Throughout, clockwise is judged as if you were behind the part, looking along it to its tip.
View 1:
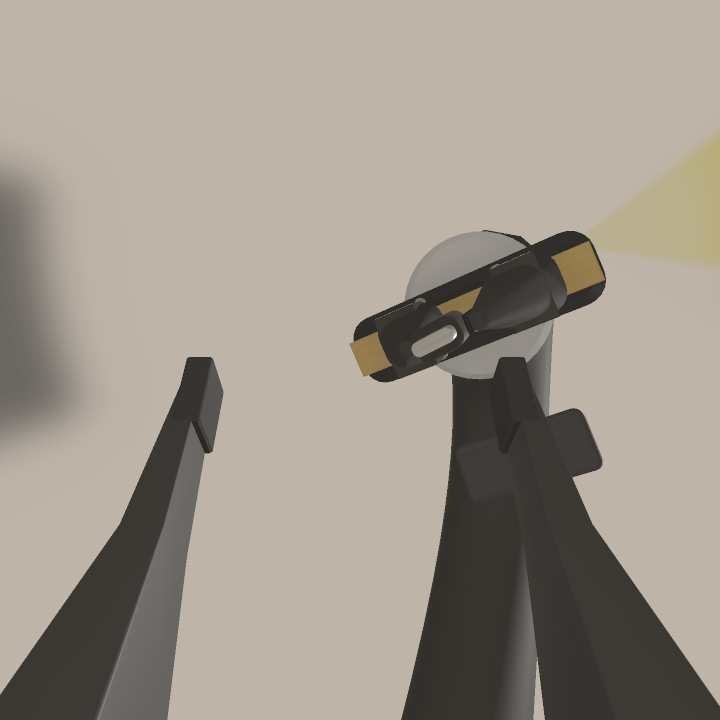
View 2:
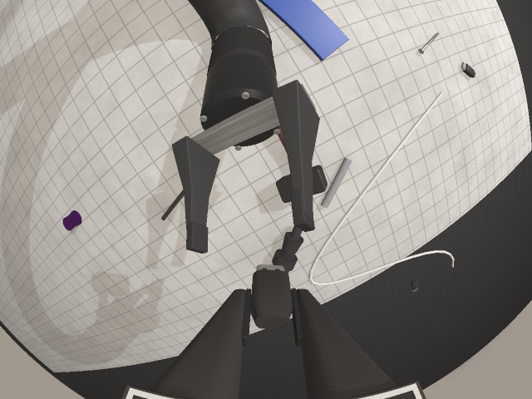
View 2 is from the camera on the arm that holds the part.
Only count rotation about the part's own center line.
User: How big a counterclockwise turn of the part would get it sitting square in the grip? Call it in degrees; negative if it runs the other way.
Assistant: +5
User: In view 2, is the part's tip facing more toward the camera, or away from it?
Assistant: away
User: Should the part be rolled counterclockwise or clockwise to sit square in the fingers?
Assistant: counterclockwise
